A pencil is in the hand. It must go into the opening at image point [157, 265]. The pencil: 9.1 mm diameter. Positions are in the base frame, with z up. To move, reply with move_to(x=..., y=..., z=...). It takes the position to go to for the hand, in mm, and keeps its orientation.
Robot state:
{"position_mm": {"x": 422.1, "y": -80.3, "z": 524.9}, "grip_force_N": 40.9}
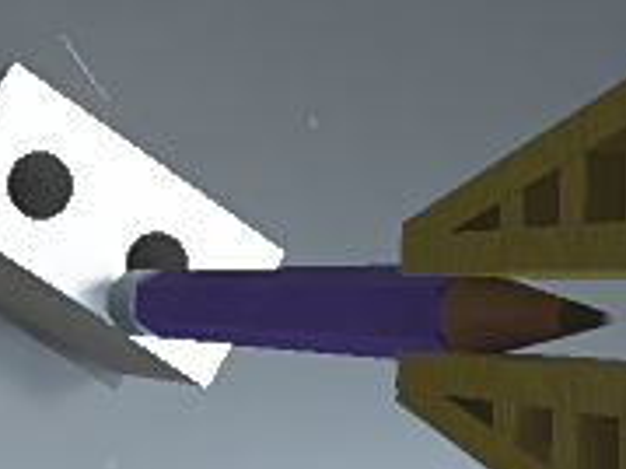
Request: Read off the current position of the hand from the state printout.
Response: {"x": 422.1, "y": -80.3, "z": 524.9}
